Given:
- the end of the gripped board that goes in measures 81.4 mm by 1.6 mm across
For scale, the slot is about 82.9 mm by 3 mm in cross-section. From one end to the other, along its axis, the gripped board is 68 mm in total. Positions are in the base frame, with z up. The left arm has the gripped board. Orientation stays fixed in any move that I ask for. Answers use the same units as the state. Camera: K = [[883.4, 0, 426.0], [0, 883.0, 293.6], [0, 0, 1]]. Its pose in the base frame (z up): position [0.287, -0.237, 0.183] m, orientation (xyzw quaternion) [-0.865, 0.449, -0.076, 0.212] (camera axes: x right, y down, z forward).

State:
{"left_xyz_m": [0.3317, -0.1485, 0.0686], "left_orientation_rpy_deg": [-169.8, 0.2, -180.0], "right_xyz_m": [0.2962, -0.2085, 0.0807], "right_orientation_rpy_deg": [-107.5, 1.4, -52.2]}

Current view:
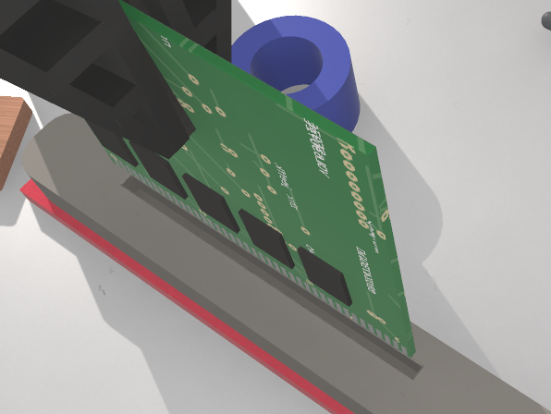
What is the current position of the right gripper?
[0.2962, -0.2085, 0.0807]

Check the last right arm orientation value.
[-107.5, 1.4, -52.2]

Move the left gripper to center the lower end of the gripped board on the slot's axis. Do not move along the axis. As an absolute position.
[0.3316, -0.1480, 0.0686]

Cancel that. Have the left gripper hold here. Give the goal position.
[0.3317, -0.1485, 0.0686]
